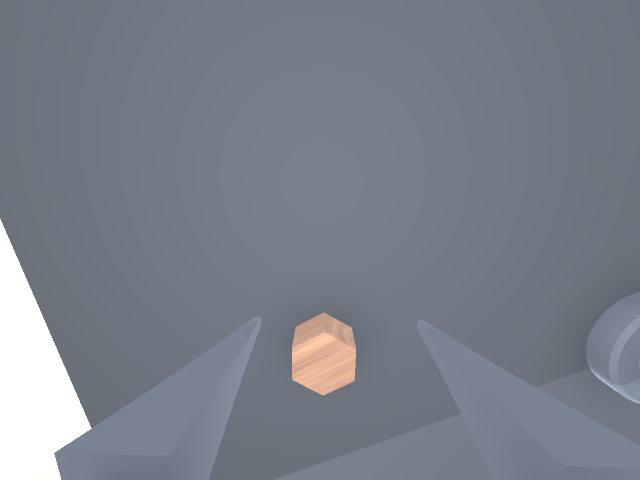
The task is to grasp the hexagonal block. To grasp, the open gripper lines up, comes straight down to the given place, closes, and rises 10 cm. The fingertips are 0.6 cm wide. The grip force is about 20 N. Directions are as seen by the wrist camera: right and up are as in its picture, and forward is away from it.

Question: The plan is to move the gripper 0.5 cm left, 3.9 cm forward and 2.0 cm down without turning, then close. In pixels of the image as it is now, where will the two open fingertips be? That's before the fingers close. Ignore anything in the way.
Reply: [266, 331] and [391, 333]

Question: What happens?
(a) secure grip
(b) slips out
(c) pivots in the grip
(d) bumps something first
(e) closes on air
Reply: a

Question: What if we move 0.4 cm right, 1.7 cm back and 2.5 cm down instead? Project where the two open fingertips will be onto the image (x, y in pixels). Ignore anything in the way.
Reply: [261, 375] and [436, 379]

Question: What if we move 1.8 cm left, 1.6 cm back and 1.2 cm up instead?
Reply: [223, 307] and [396, 311]

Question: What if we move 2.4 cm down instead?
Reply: [261, 358] and [417, 362]
